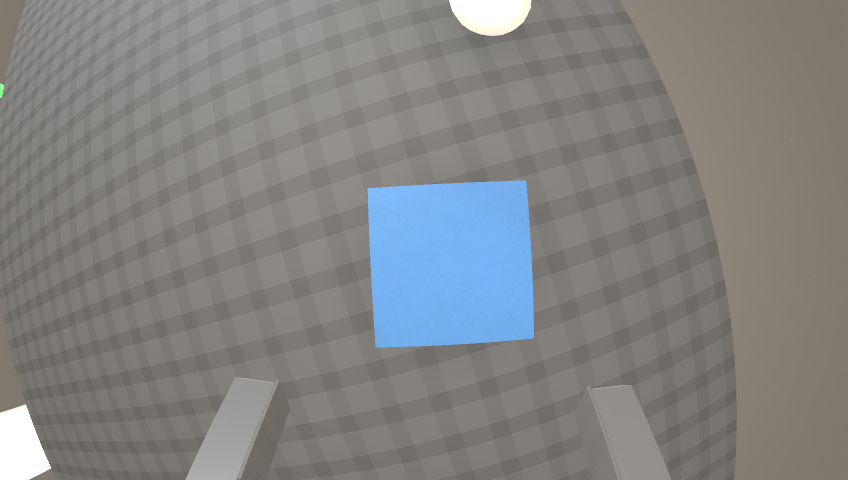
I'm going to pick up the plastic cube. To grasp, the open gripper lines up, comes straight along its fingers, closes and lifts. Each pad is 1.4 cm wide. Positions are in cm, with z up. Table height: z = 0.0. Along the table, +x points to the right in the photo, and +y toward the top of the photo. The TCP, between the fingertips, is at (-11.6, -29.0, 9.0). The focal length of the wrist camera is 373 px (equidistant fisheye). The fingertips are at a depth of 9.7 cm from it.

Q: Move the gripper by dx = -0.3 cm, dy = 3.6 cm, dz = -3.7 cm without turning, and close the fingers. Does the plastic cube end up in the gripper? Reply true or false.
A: true
